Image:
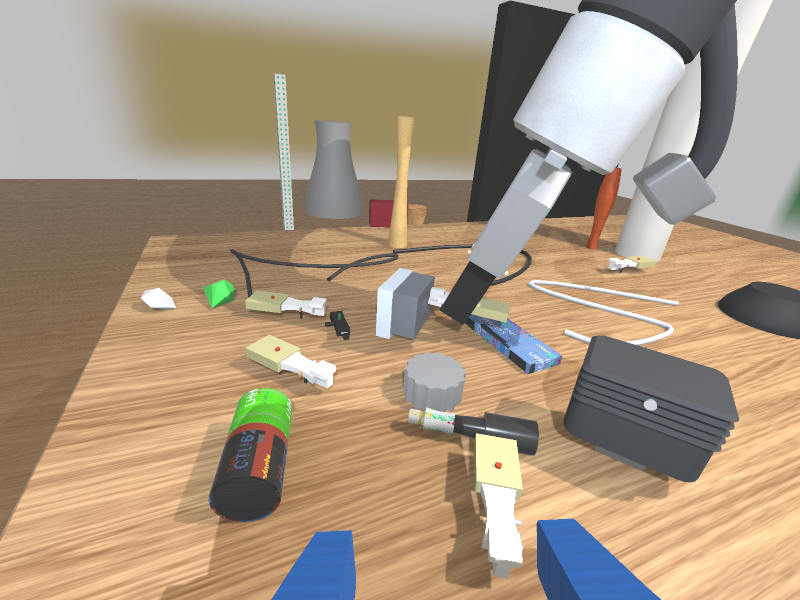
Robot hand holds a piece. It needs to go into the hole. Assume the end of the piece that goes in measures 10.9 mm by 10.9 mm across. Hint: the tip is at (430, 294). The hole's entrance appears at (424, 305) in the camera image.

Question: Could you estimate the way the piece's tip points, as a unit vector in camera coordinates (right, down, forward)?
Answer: [-0.93, -0.23, 0.28]
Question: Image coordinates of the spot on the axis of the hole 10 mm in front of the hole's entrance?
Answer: (437, 308)
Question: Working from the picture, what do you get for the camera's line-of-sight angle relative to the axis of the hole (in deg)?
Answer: 77
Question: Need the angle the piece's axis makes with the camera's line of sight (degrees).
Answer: 78
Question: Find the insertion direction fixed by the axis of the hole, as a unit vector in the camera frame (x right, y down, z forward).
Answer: [-0.93, -0.21, 0.28]
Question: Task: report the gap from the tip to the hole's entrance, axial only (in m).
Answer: 0.0012
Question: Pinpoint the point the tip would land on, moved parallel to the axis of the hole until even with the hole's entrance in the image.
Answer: (429, 294)
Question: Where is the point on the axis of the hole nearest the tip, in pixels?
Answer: (425, 306)
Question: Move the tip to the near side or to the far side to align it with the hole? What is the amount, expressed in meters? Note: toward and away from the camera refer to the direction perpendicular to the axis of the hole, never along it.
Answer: Can't tell exactly from this view: somewhere between 0.0100 m to the near side and 0.0040 m to the far side. A closer look or another angle would help.
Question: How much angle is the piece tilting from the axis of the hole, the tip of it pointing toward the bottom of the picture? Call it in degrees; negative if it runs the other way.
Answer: -1
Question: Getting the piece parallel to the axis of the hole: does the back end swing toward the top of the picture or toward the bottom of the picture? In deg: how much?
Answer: 1° up
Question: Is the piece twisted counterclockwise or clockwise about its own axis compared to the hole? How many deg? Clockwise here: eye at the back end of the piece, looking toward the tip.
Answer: Can't tell exactly from this view: probably between 24° clockwise and 8° counterclockwise. A closer look or another angle would help.
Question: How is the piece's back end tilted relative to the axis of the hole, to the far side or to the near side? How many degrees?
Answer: 0°
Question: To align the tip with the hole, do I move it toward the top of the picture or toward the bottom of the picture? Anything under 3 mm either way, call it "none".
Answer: down
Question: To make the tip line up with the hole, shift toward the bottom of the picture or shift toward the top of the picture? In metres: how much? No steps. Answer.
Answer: 0.0093 m down
